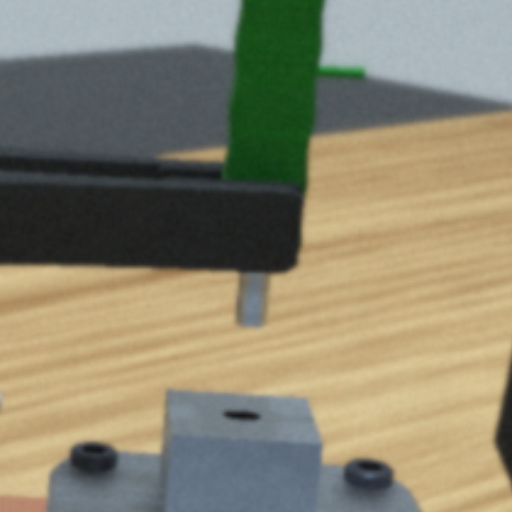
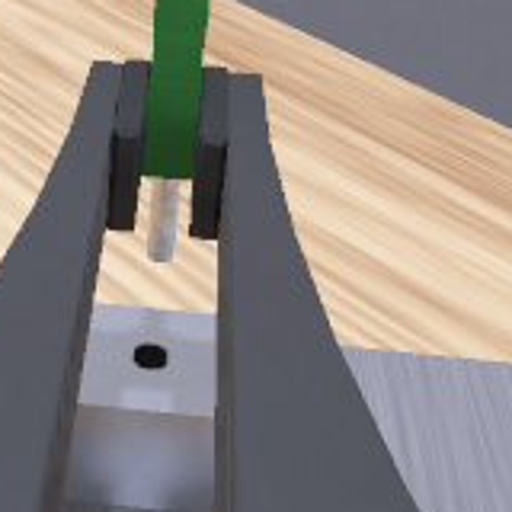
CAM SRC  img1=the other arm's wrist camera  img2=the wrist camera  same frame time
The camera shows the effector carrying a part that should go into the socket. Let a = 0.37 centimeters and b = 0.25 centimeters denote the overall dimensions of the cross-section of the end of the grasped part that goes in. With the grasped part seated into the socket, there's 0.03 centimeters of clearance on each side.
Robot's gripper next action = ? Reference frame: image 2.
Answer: It's lined up and straight, so slide it straight in.
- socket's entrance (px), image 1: x=241, y=415
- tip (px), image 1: x=250, y=324
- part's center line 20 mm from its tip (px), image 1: x=267, y=153
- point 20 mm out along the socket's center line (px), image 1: x=257, y=250
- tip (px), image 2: x=159, y=252
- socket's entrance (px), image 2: x=150, y=356
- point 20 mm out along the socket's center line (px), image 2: x=167, y=166
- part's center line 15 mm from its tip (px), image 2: x=173, y=102
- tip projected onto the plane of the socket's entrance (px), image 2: x=150, y=356
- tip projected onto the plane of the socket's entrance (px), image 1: x=241, y=415
